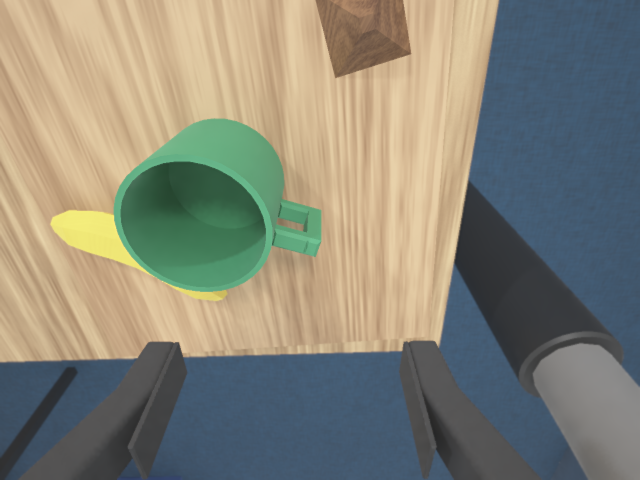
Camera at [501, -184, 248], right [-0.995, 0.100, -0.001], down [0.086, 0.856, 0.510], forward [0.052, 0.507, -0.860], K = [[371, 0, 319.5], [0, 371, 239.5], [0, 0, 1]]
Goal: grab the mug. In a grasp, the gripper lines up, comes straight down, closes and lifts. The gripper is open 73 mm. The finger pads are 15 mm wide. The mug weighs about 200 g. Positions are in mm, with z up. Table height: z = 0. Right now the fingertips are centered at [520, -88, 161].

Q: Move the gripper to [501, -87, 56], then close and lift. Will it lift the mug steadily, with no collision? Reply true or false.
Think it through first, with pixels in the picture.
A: Open fingertips: [273, 215] and [400, 215]
Their height above the table: 56 mm
Way in: a finger hits the mug at [269, 226].
Answer: false

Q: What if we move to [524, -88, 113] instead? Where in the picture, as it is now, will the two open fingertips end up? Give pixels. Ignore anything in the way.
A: [208, 274] and [371, 274]

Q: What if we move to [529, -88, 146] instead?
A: [172, 328] and [368, 327]

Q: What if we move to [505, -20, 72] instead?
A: [281, 321] and [396, 321]

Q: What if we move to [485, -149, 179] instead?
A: [237, 209] and [591, 207]
